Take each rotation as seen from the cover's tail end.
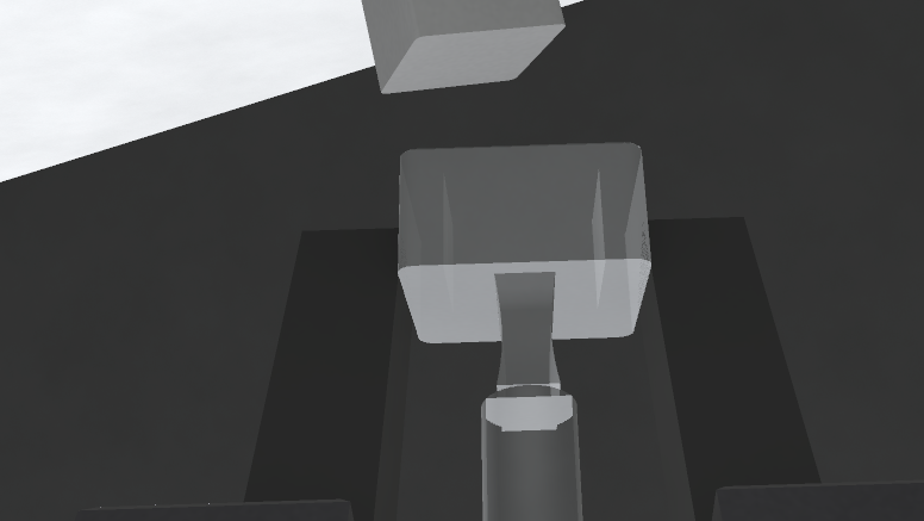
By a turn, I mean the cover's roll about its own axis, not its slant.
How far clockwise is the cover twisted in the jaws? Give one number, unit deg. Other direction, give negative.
0
